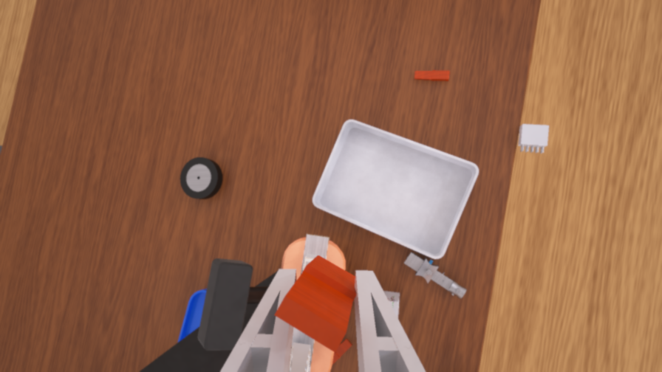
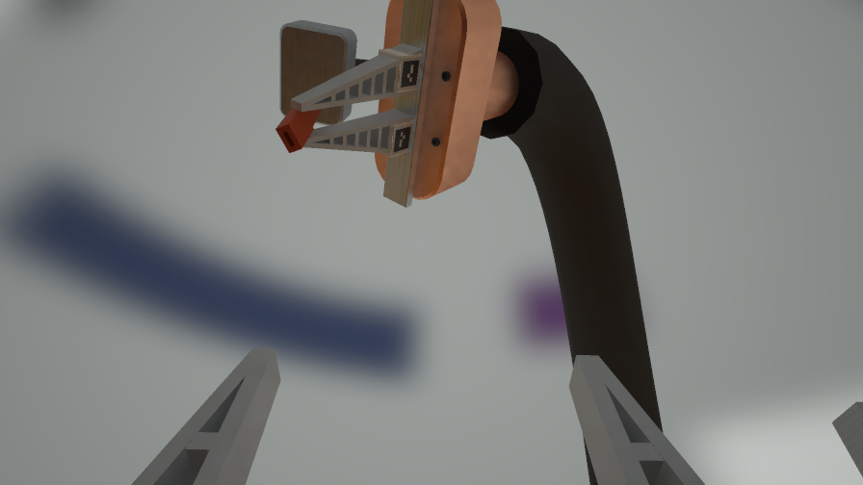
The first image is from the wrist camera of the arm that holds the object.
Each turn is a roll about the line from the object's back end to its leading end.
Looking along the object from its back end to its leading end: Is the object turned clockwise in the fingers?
Yes
